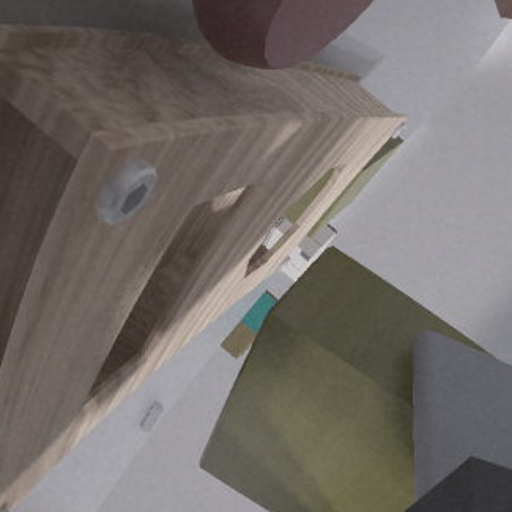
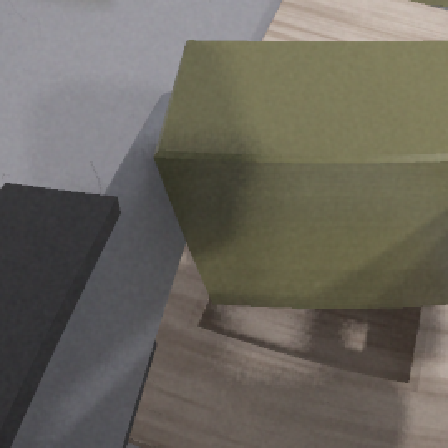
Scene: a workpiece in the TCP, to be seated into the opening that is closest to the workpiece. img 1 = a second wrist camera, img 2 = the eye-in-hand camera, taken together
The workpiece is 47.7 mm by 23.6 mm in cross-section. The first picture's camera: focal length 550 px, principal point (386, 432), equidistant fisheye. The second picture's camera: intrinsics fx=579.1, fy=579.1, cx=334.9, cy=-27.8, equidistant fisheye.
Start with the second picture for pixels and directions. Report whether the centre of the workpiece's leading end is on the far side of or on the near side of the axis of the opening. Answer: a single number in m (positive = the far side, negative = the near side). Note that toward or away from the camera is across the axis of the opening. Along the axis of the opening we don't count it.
0.0045
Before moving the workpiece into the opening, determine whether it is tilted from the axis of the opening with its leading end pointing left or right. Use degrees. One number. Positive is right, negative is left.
8
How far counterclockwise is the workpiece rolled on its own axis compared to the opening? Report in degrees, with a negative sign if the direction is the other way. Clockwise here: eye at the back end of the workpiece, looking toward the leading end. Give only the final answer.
13
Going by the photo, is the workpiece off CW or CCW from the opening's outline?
It's off 13° CCW.
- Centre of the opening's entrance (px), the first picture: (163, 301)
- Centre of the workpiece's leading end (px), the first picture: (255, 363)
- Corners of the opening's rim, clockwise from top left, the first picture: (193, 212), (260, 186), (146, 358), (82, 414)
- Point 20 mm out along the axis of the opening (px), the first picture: (244, 370)
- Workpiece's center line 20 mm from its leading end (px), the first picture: (342, 419)
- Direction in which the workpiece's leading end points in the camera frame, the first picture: [-0.83, -0.54, -0.16]
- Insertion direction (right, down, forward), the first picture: [-0.74, -0.63, -0.24]
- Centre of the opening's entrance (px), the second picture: (316, 310)
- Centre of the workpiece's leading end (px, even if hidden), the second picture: (335, 258)
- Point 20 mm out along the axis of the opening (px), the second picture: (328, 277)
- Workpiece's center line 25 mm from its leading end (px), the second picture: (335, 193)
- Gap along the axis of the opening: 0.0205 m
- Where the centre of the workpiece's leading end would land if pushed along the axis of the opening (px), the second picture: (322, 294)
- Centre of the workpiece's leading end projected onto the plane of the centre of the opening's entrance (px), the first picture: (174, 294)
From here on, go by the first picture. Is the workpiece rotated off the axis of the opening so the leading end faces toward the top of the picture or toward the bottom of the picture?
Down
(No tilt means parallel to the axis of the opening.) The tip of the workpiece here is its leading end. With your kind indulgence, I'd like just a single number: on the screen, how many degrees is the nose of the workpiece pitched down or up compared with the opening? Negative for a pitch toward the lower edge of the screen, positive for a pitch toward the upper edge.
-7°
